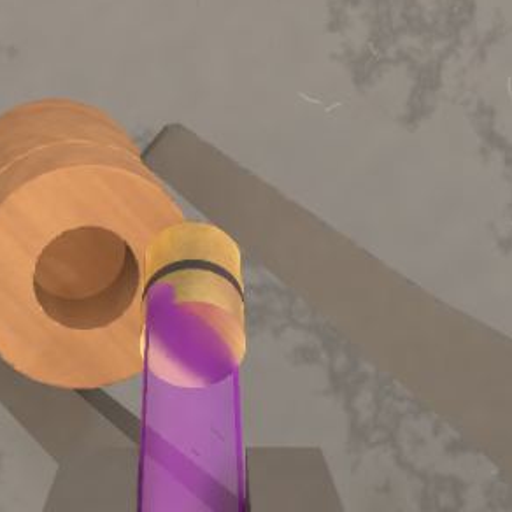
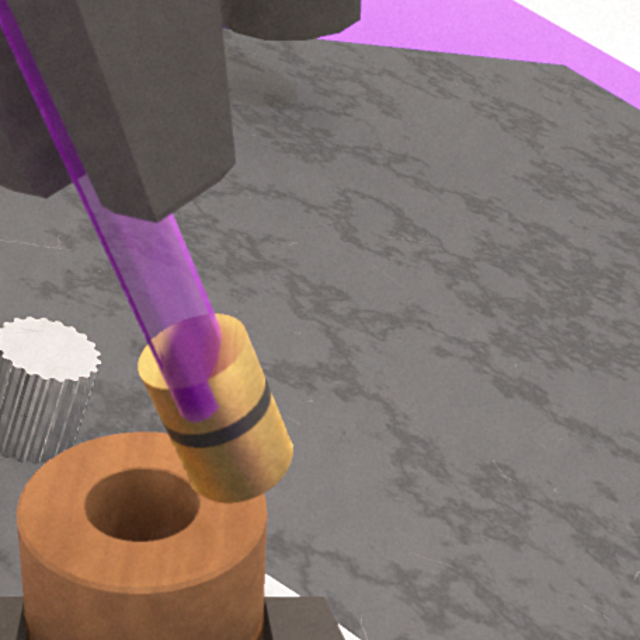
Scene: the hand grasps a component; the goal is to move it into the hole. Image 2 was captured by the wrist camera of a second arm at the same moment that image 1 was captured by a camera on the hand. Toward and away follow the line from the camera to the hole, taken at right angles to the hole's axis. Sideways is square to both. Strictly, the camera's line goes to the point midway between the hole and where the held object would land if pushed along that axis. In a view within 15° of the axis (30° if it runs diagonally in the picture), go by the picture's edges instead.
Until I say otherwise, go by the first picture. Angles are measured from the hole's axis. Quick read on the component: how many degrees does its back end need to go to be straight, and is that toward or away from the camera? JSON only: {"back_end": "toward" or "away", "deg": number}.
{"back_end": "toward", "deg": 12}
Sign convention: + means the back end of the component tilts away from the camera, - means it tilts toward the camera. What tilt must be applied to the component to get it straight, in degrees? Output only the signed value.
-12
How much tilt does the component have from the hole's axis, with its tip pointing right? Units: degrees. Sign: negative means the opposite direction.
16
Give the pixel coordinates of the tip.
(192, 261)
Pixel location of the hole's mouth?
(86, 278)
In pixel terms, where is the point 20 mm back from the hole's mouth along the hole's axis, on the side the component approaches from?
(110, 341)
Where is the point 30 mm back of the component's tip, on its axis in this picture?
(193, 461)
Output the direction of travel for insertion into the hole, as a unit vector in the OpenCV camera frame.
[-0.17, -0.12, 0.98]
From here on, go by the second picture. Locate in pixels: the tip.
(242, 465)
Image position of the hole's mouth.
(141, 502)
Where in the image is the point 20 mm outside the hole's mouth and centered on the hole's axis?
(137, 328)
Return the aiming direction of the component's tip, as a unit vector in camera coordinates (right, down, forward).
[0.35, 0.80, 0.48]
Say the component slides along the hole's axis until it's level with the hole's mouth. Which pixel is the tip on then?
(240, 534)
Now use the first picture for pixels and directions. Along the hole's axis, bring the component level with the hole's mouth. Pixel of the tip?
(178, 239)
